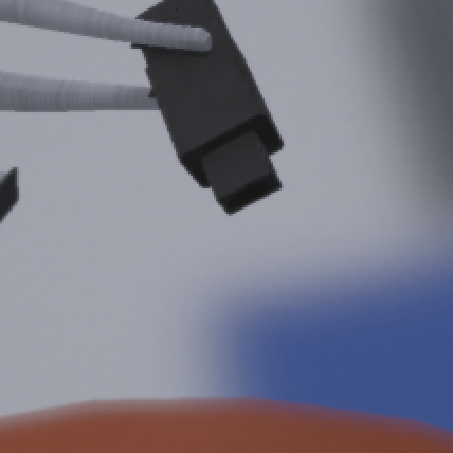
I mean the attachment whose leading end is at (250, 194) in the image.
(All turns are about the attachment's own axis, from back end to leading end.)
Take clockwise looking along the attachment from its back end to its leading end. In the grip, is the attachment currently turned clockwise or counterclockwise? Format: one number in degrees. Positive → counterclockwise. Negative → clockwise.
-13
